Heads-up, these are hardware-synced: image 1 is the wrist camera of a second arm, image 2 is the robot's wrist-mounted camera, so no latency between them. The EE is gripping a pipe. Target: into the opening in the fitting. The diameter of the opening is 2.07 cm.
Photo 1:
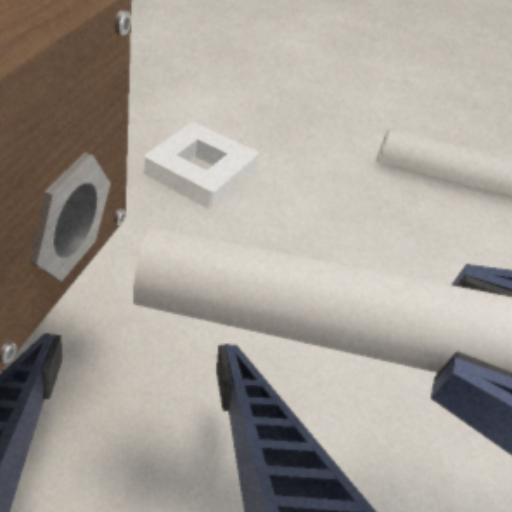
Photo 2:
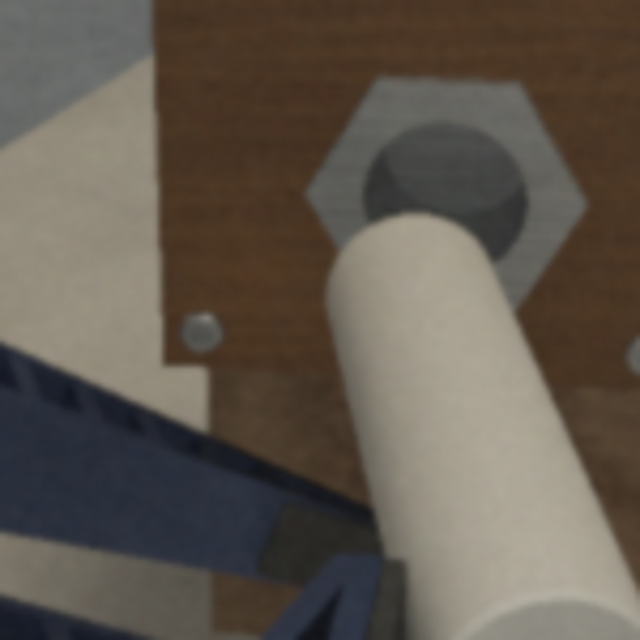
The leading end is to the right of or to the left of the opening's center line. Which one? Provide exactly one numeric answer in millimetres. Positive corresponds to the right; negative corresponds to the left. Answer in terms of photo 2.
-1.4
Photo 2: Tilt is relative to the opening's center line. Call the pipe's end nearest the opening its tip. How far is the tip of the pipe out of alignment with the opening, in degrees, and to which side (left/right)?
13 degrees, left
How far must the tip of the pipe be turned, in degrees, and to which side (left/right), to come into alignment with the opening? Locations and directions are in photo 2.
13 degrees, right
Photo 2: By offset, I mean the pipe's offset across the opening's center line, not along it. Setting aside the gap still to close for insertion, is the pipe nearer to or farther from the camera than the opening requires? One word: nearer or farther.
farther
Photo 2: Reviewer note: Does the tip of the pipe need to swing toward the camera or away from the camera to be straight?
The tip needs to swing 4° toward the camera.
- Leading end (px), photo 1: (143,265)
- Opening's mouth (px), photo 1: (76,220)
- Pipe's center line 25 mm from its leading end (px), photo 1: (244,287)
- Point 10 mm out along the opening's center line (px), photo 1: (110,234)
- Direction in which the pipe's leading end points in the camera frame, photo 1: [-0.96, -0.19, 0.19]
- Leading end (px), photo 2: (411,294)
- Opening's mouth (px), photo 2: (445,200)
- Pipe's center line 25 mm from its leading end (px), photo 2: (442,386)
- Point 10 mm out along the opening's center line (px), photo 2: (438,230)
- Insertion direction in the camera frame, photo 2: [0.07, -0.34, 0.94]
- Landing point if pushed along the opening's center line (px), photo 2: (427,228)
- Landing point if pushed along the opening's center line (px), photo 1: (72,236)
